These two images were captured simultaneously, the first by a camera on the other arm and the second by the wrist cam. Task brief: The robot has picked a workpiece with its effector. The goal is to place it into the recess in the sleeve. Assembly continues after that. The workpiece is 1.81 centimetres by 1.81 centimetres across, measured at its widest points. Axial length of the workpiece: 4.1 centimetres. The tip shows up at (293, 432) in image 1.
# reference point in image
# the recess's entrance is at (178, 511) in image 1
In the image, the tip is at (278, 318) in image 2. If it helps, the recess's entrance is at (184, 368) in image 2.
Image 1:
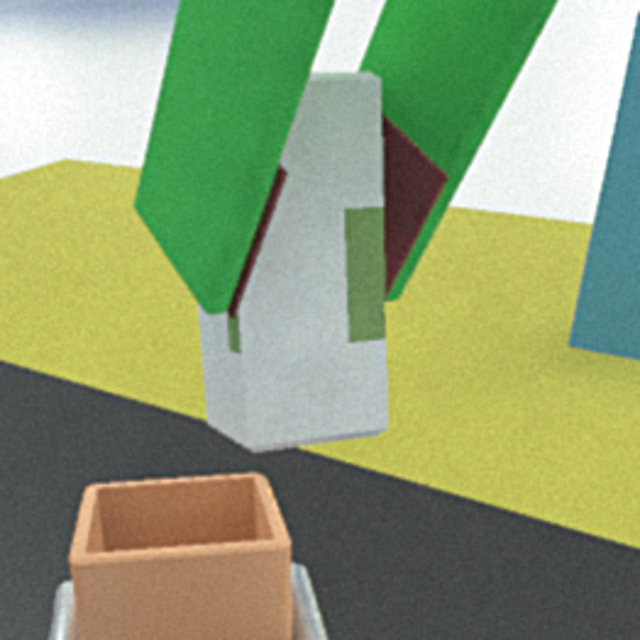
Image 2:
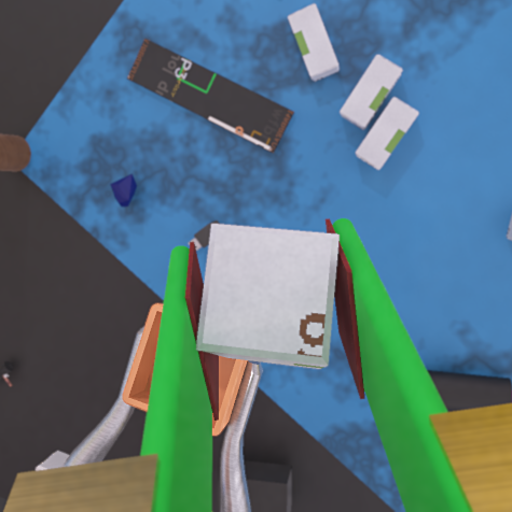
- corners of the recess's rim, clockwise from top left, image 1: (96, 487), (253, 476), (275, 539), (84, 554)
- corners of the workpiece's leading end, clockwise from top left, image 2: (243, 275), (322, 283), (315, 363), (234, 354)
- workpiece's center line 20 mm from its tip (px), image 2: (274, 307)
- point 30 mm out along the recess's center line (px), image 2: (148, 384)
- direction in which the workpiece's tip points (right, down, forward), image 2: [0.14, 0.20, 0.97]
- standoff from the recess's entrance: 3.4 mm
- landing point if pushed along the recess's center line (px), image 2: (279, 318)
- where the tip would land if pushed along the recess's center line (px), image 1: (293, 456)
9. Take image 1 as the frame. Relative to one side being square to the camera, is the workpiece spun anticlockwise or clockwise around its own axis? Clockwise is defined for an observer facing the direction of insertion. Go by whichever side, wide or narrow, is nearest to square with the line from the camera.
anticlockwise
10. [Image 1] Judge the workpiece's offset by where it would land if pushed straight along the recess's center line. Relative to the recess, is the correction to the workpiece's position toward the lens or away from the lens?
Toward the lens
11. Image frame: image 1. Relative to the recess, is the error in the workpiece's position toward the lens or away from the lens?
Away from the lens
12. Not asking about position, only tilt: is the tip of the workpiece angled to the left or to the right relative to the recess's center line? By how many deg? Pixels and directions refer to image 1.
right, 2 degrees
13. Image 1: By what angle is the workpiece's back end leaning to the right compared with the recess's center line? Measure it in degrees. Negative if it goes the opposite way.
-2
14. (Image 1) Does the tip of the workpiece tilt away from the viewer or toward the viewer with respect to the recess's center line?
toward
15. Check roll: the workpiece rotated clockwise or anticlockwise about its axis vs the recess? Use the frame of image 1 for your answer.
anticlockwise
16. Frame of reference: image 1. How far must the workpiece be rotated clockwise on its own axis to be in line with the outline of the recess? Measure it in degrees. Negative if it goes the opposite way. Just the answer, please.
+12
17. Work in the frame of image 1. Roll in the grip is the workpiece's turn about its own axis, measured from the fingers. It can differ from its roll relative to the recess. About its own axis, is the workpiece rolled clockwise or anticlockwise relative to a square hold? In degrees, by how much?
clockwise, 15 degrees
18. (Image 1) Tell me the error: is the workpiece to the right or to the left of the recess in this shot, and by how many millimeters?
To the right, 14.3 millimeters
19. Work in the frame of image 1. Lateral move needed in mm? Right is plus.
-14.3 mm
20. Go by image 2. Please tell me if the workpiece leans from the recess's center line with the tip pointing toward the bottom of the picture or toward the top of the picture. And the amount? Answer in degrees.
down, 6 degrees
